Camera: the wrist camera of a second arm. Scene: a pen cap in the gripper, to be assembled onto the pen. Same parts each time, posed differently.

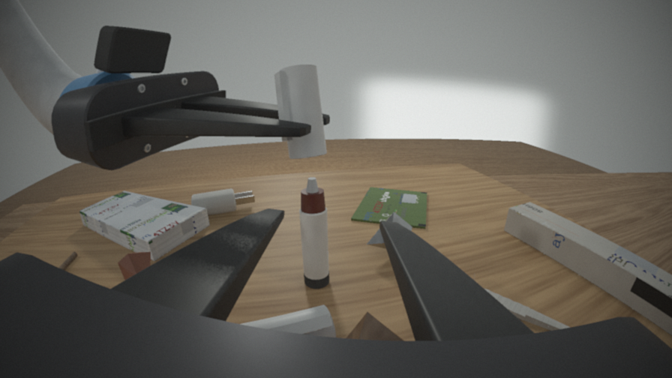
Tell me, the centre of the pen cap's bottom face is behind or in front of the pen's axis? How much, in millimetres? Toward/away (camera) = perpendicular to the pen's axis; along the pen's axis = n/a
in front, 4.4 mm
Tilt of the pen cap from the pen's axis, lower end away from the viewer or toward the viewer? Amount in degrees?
toward, 8°

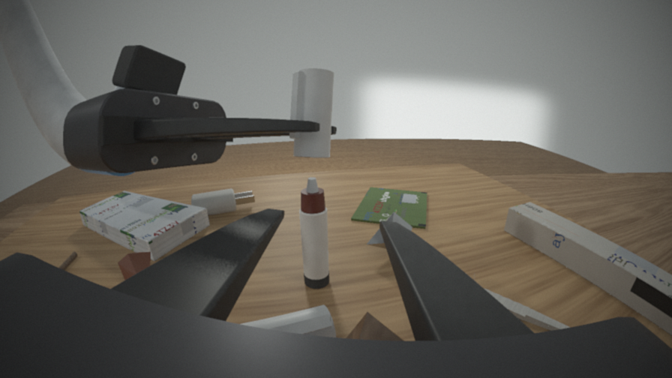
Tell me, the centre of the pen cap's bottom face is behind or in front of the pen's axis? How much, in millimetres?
in front, 0.1 mm
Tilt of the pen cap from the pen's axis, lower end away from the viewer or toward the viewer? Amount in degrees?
toward, 10°

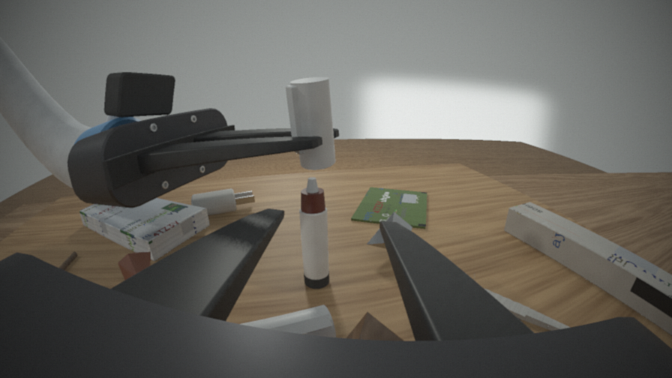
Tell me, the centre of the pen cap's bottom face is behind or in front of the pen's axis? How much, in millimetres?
behind, 3.3 mm
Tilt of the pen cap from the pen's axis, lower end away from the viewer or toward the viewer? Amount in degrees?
away, 10°

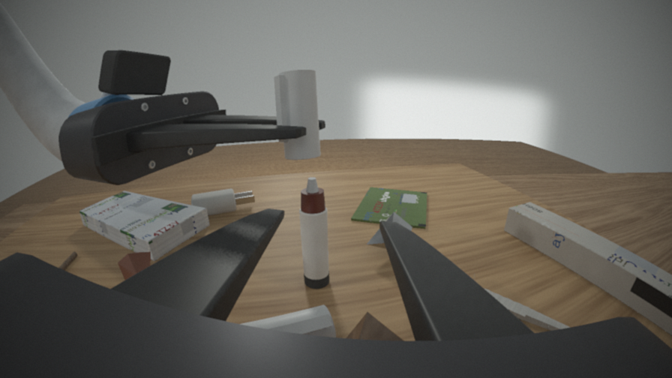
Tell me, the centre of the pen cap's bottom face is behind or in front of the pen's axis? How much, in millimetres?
behind, 2.1 mm
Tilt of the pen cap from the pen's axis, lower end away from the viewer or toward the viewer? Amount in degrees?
toward, 4°

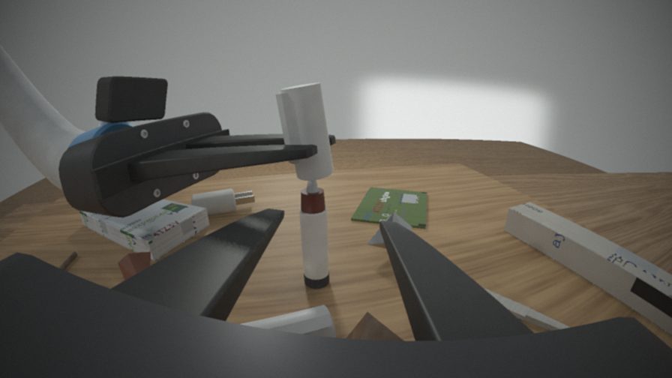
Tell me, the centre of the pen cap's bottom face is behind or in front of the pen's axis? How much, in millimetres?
in front, 5.4 mm
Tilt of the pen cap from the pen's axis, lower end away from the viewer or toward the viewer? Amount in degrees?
away, 4°

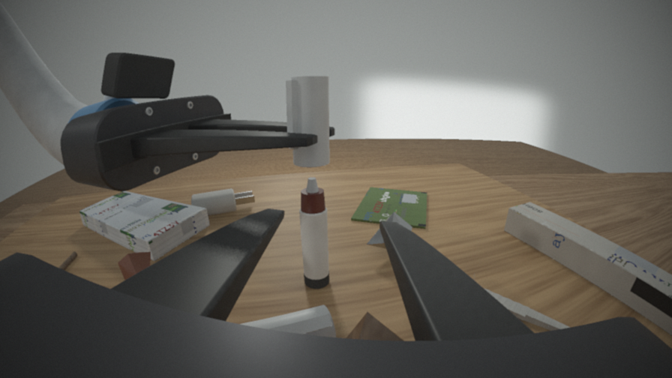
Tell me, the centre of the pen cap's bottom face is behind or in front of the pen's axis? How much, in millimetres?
behind, 0.1 mm
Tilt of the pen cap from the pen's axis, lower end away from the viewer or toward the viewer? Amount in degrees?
0°

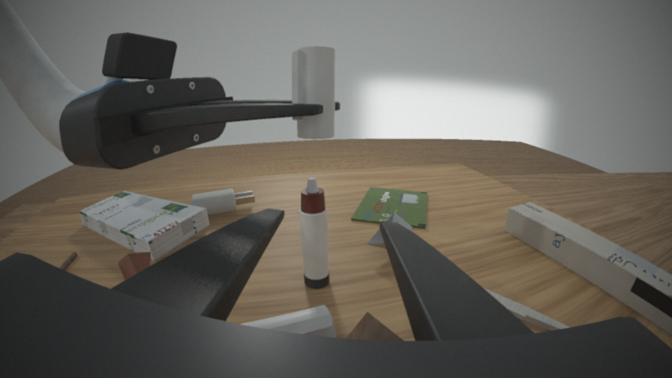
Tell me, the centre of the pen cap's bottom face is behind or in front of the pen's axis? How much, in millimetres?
in front, 1.0 mm
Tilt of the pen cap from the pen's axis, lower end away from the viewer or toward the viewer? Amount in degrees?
toward, 2°

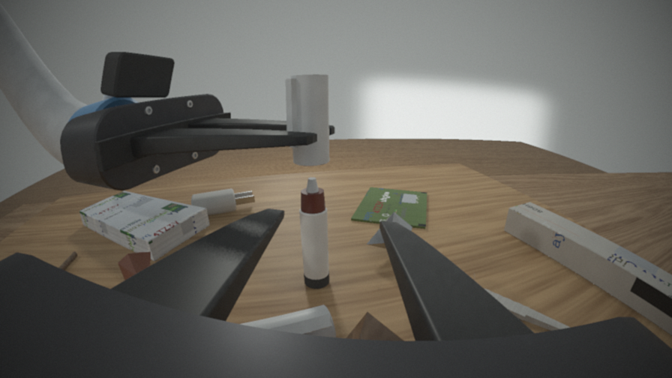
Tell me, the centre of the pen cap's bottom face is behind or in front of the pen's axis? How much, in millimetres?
0.0 mm
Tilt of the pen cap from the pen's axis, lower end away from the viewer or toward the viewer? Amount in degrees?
0°
